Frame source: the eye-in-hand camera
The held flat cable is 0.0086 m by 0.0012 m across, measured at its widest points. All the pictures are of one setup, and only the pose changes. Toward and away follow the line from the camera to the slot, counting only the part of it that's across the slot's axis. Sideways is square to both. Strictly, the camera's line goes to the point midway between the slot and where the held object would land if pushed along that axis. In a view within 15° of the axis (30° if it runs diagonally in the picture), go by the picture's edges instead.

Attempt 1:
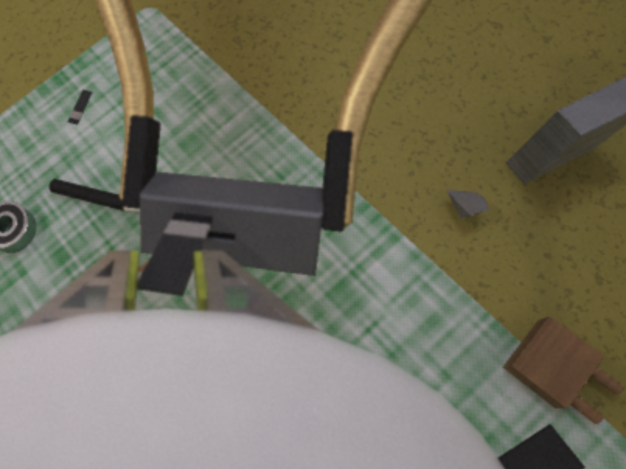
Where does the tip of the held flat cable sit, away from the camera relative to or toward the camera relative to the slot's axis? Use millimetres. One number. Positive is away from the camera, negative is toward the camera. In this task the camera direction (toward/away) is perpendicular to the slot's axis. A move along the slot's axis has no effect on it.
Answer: -2.7

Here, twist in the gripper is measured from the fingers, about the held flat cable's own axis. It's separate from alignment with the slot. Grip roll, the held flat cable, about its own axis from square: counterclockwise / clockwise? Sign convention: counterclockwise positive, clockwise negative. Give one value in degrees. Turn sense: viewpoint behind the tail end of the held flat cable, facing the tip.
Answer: 0

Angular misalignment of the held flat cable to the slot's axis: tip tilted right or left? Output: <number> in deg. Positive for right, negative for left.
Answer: -1
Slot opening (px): (214, 235)

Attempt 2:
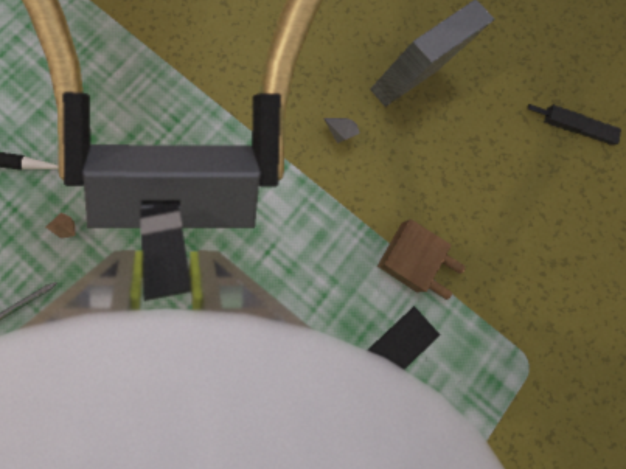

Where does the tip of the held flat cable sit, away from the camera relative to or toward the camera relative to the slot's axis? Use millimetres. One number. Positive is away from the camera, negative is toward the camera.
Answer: -2.3

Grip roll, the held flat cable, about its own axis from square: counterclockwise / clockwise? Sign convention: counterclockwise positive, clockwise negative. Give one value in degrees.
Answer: 11

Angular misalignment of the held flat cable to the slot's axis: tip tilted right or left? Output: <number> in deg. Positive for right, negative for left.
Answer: -4
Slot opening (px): (160, 203)

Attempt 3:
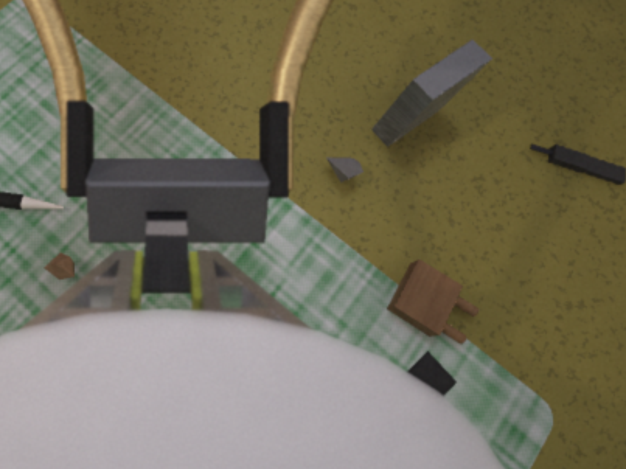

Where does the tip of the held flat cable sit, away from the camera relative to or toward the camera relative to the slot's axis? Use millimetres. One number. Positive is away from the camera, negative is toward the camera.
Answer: 0.0

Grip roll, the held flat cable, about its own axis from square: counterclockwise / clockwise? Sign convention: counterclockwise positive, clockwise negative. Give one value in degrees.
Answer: 0

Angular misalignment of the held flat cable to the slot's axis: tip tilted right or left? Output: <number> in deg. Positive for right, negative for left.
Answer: 0
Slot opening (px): (166, 215)

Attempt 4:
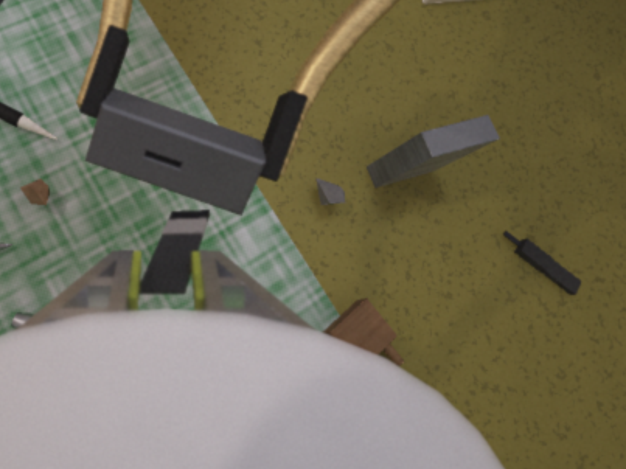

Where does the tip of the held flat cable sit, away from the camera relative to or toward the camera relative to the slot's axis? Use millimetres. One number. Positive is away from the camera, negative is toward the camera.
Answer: 6.6

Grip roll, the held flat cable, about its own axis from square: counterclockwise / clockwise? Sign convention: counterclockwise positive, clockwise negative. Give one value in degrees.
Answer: 9

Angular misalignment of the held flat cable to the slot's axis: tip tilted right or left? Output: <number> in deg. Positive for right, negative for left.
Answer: 6
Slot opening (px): (163, 160)

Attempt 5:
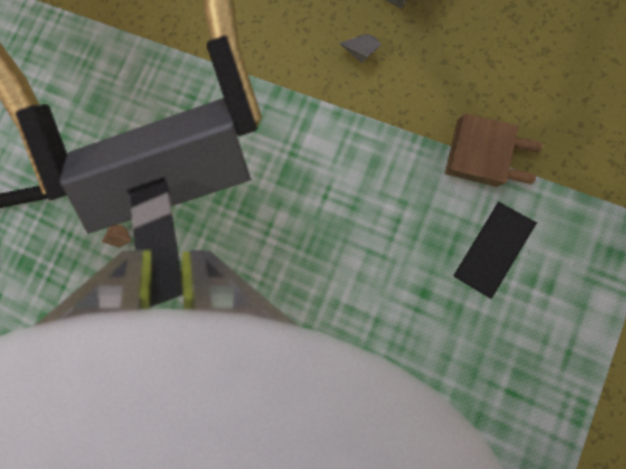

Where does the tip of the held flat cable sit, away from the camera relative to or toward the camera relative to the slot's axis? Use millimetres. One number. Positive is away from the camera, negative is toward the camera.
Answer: -1.4

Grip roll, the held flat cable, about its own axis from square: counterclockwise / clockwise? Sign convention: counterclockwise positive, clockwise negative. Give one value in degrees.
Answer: 26

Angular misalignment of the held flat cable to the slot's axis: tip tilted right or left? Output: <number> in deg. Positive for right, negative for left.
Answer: -4
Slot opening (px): (146, 187)

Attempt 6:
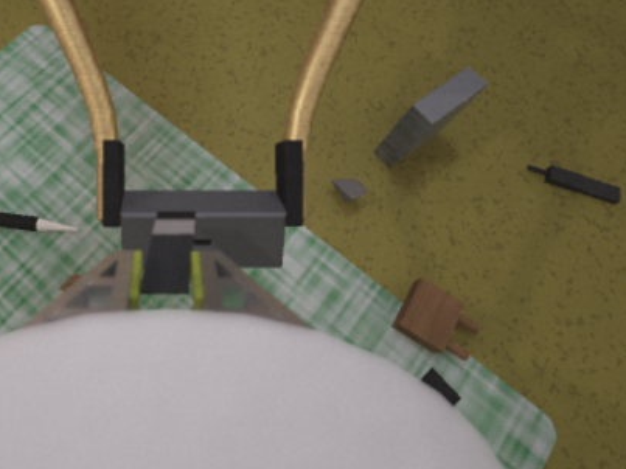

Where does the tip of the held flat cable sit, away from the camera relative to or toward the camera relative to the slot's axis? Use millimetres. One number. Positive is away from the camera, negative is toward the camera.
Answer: -12.5

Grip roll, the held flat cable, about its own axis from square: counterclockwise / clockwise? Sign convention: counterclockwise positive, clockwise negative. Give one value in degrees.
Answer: 3

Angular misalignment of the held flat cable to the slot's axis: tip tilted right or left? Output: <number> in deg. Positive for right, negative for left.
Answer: 6
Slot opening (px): (193, 243)

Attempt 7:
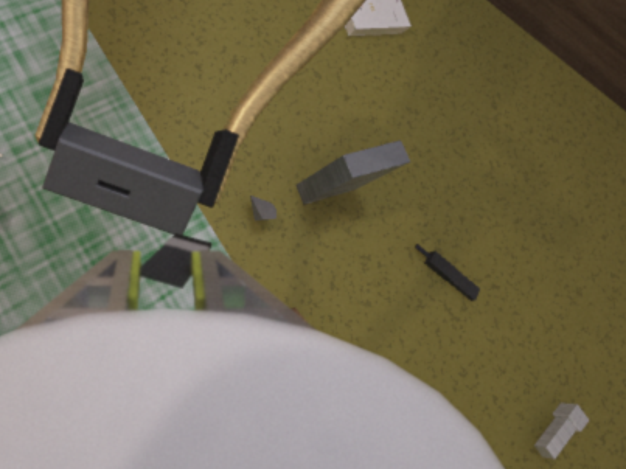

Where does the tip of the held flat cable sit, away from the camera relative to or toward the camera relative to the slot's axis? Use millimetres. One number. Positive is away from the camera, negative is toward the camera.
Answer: 0.5

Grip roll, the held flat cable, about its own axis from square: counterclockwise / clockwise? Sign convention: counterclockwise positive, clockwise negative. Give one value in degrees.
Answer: -12

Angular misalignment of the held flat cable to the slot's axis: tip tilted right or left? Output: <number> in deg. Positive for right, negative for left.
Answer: 15
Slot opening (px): (113, 188)

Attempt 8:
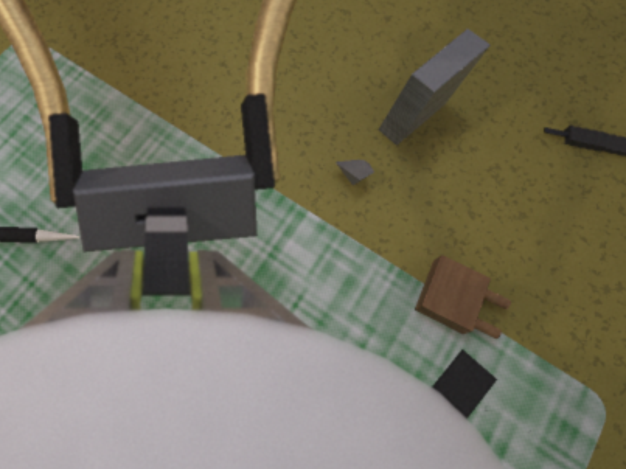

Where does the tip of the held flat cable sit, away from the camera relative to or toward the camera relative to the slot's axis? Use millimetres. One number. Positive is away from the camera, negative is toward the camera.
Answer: -2.3

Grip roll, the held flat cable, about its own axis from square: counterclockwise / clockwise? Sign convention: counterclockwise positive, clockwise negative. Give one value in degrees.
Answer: 0

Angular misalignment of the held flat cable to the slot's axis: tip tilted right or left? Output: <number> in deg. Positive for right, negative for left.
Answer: -1
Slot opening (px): (155, 217)
